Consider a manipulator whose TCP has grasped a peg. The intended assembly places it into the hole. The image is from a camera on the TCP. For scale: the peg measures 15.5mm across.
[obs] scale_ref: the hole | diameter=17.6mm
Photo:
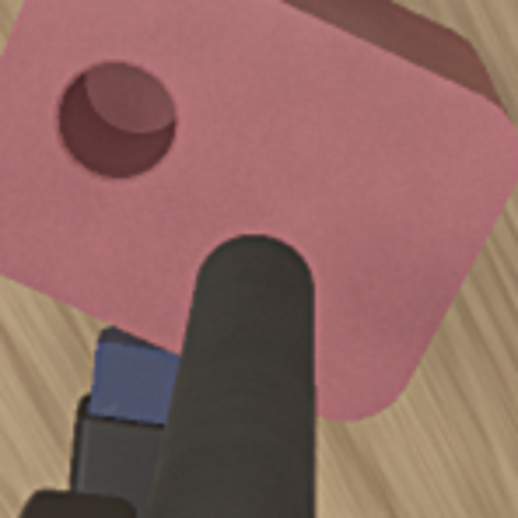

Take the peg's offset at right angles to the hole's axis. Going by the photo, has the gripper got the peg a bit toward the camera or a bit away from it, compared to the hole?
A bit away from the camera, 6.8 mm.
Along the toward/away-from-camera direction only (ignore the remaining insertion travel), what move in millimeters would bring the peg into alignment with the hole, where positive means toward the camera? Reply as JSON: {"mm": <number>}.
{"mm": 6.8}
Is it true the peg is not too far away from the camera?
No
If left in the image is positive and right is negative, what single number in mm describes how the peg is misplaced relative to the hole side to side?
-24.9 mm
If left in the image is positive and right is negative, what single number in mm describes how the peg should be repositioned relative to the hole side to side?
+24.9 mm
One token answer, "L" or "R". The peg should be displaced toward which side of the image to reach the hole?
L
